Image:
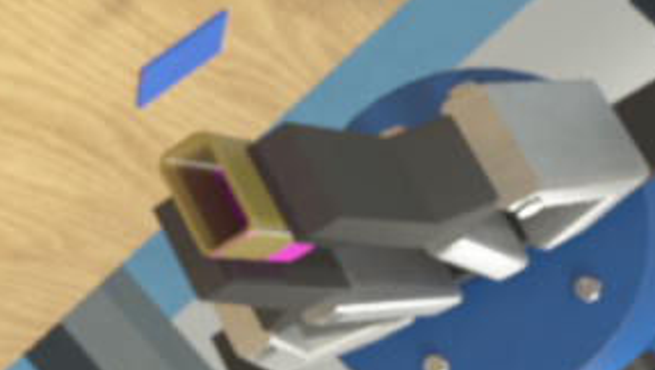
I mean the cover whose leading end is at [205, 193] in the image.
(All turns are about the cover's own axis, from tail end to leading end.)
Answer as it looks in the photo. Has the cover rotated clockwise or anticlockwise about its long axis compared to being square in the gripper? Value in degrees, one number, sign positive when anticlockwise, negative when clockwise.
0
